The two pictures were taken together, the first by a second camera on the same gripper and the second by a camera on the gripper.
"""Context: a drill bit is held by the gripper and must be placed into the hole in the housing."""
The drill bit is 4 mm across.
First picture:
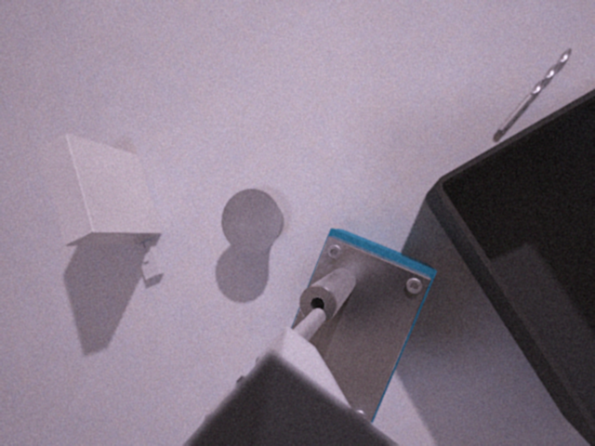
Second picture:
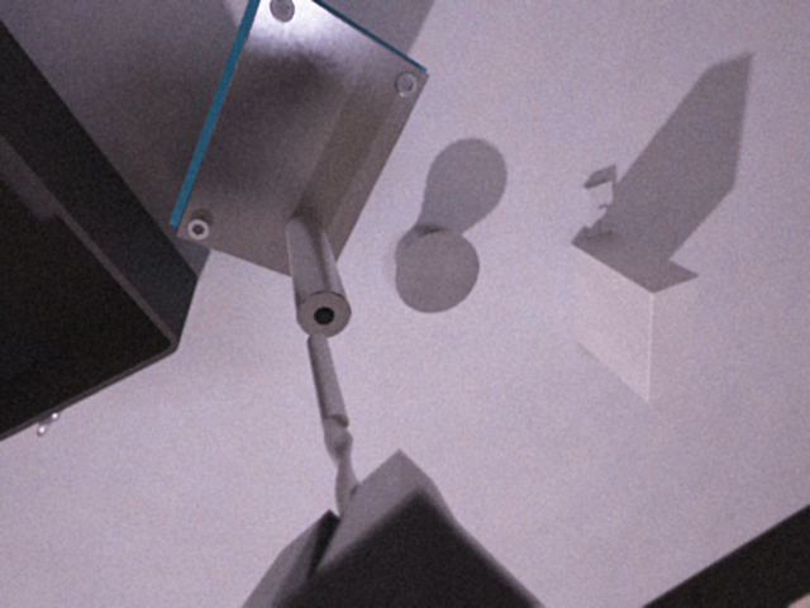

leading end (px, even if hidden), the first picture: [318, 315]
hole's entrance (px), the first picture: [317, 304]
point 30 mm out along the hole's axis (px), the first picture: [288, 332]
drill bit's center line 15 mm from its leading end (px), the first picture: [303, 332]
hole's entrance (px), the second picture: [324, 316]
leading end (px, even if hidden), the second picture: [316, 341]
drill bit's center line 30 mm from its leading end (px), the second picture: [342, 456]
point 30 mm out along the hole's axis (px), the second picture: [345, 409]
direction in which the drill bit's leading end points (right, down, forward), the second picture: [-0.27, -0.43, 0.86]
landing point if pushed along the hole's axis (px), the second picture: [311, 314]
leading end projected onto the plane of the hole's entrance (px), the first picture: [326, 307]
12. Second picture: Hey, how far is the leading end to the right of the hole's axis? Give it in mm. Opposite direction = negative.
-2
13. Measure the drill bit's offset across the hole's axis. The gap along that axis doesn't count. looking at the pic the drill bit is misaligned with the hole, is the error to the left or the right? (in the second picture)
to the left
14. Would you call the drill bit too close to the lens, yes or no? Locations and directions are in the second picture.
Yes
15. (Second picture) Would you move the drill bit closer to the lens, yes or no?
No
